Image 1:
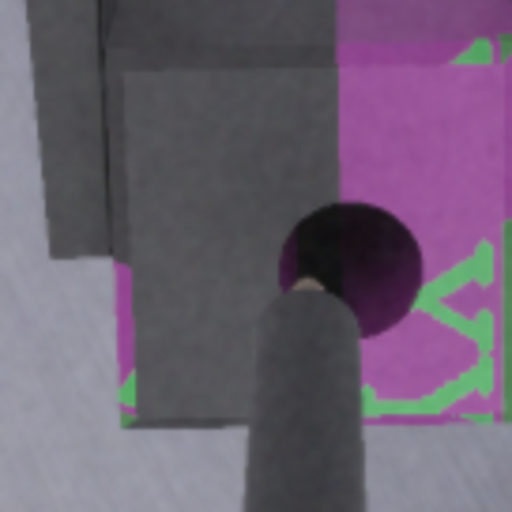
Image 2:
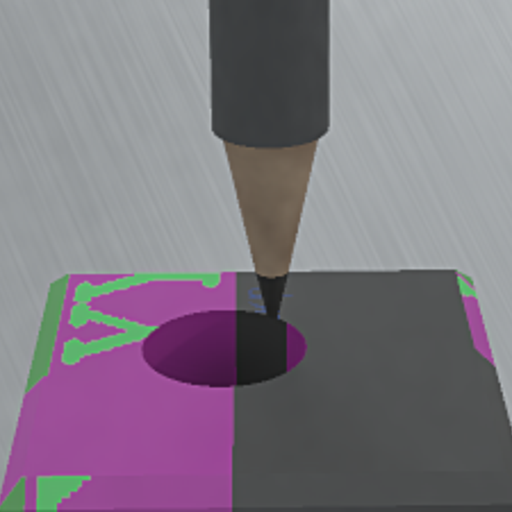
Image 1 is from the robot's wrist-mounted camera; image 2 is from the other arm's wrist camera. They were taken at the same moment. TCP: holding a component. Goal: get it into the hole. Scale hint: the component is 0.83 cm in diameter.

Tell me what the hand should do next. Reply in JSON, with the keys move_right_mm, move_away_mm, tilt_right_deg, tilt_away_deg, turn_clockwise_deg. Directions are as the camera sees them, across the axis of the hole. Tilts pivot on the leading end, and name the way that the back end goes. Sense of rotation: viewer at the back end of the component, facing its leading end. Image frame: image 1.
{"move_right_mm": 3.6, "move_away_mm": 0.2, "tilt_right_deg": 0, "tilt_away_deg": 0, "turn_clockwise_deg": 0}

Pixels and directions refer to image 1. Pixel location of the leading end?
[307, 279]

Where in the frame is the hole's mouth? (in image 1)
[350, 271]

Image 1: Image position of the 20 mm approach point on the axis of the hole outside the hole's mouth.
[353, 351]

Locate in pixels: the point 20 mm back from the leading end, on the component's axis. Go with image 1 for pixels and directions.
[306, 361]

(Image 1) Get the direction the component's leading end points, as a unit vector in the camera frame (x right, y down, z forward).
[0.02, -0.26, 0.96]

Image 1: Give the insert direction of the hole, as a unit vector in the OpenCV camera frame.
[0.02, -0.26, 0.96]

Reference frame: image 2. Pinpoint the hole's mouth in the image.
[224, 346]

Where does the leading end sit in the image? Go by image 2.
[272, 315]

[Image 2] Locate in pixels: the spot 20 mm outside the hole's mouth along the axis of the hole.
[218, 91]

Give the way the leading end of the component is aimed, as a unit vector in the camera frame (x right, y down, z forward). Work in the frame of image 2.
[0.01, 0.94, 0.34]

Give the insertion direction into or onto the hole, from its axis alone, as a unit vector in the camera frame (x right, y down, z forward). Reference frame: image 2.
[0.01, 0.94, 0.34]

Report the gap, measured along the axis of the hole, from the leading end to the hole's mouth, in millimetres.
2.6

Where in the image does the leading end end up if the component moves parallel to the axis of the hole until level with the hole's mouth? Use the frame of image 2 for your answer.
[272, 347]

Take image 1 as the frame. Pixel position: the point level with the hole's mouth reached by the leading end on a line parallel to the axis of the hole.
[307, 269]
